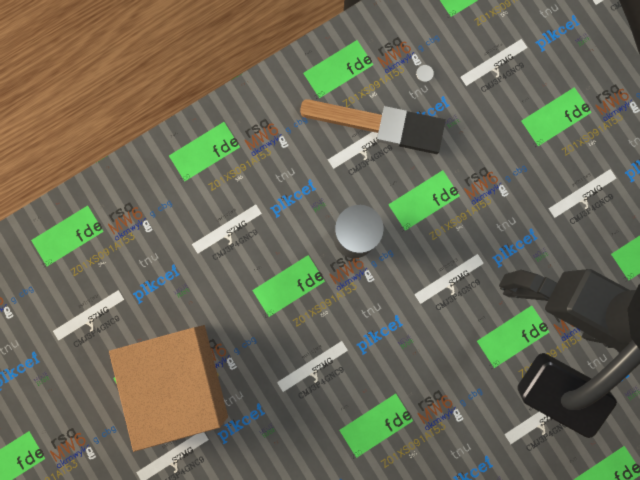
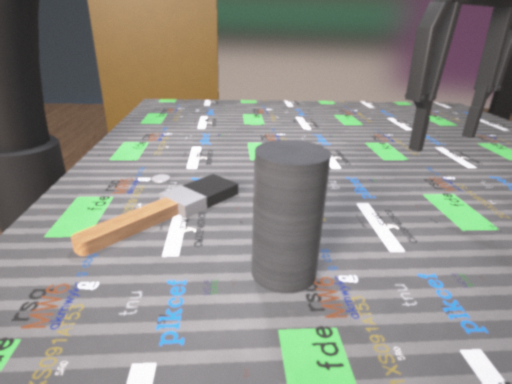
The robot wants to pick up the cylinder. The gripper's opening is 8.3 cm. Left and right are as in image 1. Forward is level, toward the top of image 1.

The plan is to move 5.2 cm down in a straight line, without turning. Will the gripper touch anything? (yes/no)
no
